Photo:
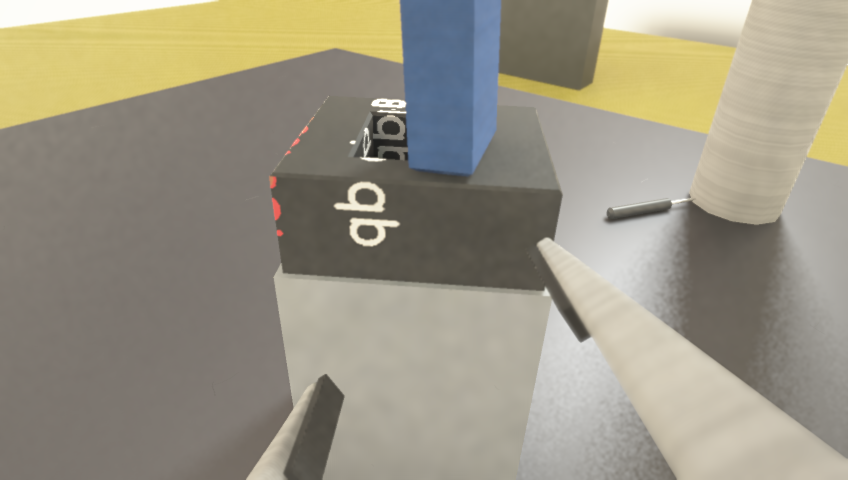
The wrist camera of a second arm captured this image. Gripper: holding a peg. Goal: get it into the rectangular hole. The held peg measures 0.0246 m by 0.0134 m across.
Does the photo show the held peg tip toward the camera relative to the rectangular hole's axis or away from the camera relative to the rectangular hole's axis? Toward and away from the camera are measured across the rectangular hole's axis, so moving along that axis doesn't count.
toward
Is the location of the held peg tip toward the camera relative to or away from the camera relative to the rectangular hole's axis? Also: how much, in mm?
toward, 11.4 mm
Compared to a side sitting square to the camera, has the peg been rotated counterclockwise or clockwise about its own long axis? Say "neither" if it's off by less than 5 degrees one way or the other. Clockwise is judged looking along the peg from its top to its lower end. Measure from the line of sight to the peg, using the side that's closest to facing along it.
clockwise
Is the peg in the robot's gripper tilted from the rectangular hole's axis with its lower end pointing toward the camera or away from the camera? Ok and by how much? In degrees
0 degrees
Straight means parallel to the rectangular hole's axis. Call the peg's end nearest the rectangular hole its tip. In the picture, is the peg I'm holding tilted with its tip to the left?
No
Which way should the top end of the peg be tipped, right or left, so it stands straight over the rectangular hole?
It should be tipped right.
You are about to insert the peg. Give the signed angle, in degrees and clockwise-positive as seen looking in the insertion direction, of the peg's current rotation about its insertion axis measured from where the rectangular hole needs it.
+13°
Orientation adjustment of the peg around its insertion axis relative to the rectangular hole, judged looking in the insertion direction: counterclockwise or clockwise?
counterclockwise
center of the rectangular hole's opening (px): [397, 134]
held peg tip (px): [455, 152]
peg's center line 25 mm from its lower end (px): [455, 35]
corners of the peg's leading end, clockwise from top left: [445, 132], [490, 136], [467, 176], [416, 171]
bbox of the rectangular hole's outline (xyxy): [352, 112, 436, 160]
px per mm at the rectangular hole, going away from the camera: 1.6
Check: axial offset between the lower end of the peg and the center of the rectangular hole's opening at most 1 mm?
yes
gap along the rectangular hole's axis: 0.7 mm
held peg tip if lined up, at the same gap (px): [397, 131]
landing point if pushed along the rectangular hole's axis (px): [455, 155]
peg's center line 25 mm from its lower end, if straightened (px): [463, 35]
